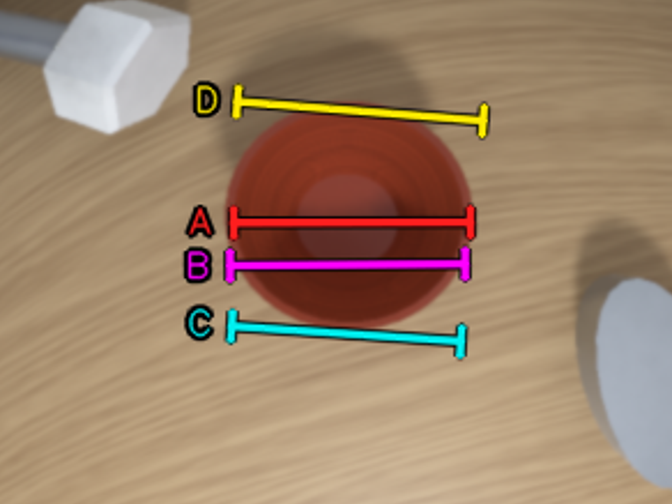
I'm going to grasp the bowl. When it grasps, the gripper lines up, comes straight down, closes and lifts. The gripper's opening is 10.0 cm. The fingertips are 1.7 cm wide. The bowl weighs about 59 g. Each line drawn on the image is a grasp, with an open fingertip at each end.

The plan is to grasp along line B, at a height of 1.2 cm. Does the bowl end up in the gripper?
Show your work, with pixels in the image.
Open fingertips: (230, 265) and (465, 263)
Way in: clear.
The fingers overlap it by 2.9 cm from their tips.
Width at the pads: 8.8 cm
Once gripped, the pads press on it about 10° from head-on.
Weight: about 59 g
Center of mass: (348, 218), 1.9 cm horizontally from the middle of where it's gripped
The pads can hold that.
Answer: Yes.
